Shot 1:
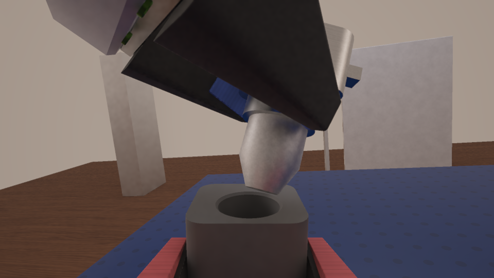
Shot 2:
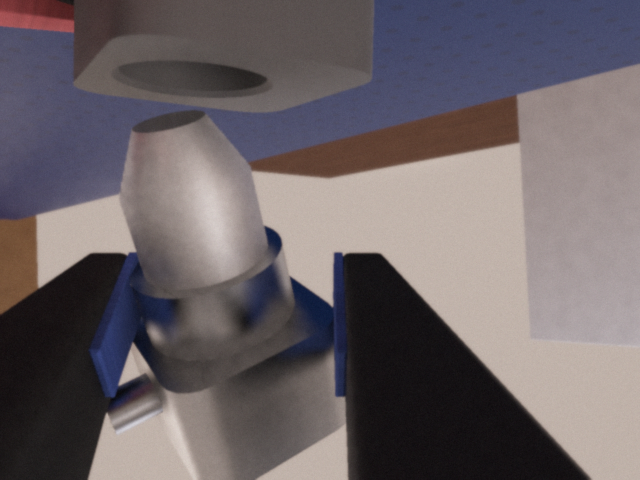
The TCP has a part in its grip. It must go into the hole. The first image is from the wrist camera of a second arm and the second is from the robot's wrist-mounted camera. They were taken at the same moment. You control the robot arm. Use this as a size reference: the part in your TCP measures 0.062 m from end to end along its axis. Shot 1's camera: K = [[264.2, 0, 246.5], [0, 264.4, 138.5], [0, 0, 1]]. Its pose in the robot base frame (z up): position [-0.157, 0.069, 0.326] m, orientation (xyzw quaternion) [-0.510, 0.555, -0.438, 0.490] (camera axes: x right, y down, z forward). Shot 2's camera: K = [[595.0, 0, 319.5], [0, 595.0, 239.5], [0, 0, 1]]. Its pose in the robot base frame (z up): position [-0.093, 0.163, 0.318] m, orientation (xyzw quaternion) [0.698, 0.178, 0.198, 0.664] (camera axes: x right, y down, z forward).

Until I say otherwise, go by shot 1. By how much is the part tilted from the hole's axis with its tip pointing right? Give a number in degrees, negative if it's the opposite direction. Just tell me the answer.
-14

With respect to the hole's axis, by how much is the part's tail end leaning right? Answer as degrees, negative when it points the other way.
14

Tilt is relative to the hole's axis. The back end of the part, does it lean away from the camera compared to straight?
Yes

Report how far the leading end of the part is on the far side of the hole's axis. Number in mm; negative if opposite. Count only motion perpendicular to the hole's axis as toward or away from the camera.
-2.5

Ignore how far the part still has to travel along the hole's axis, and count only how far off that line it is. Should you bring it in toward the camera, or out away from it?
Out away from it
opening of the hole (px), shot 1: (248, 203)
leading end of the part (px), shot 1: (261, 190)
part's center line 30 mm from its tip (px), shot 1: (280, 115)
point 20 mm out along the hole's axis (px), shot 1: (249, 151)
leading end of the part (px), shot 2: (168, 121)
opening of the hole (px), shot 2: (194, 81)
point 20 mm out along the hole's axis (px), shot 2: (192, 205)
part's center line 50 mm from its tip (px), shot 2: (235, 360)
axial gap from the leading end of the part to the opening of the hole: 6.0 mm
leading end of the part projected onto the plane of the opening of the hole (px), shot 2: (169, 84)
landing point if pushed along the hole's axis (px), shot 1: (261, 206)
